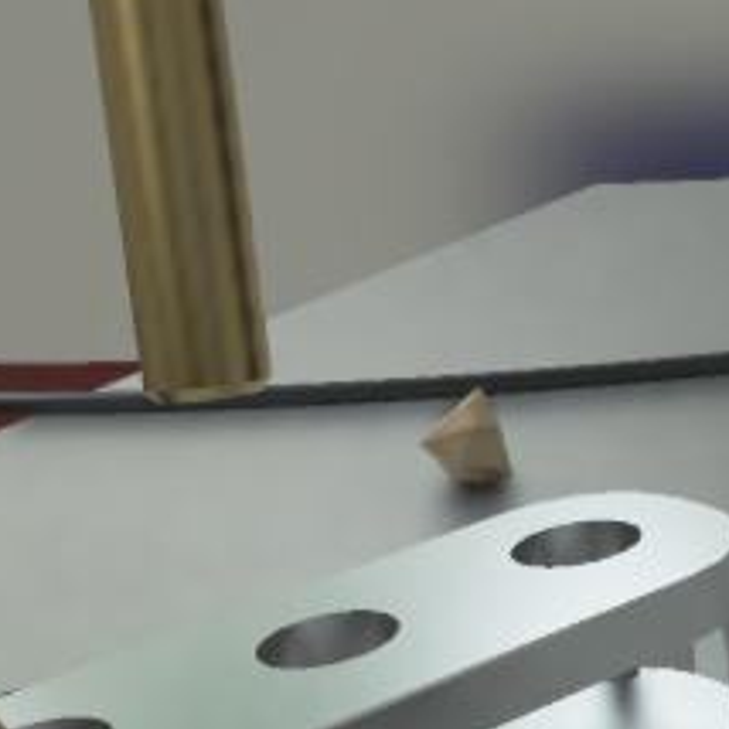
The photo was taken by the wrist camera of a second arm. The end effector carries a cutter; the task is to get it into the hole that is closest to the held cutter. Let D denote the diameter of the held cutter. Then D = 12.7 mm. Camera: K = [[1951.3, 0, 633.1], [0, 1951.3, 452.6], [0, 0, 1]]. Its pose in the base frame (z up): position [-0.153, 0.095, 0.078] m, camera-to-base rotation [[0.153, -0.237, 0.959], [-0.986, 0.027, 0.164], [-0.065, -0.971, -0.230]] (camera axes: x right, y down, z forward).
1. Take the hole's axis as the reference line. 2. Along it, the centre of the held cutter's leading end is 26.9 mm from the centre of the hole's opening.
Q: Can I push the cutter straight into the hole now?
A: No. Tilt the cutter's rear end 4.3° left and 9.2° toward the camera, pivoting on its leading end. Move the cutter 6.4 mm right and 2.3 mm toward the camera. Then guide it straight in.
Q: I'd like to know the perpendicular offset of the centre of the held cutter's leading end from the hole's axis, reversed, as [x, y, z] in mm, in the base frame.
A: [0.2, -6.8, 0.5]
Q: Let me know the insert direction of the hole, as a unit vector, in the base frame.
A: [0.07, -0.07, -0.99]
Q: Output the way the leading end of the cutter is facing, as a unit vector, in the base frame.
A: [-0.10, -0.06, -0.99]
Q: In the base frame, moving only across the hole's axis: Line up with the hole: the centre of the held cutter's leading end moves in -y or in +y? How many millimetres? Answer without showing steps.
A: -y, 6.8 mm
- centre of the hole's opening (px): (328,638)
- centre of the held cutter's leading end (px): (210,396)
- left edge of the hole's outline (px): (255,654)
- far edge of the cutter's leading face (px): (209,393)
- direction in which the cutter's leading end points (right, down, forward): [0.11, 0.99, 0.12]
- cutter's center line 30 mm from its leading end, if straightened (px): (144,95)
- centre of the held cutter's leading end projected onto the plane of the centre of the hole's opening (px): (264,644)
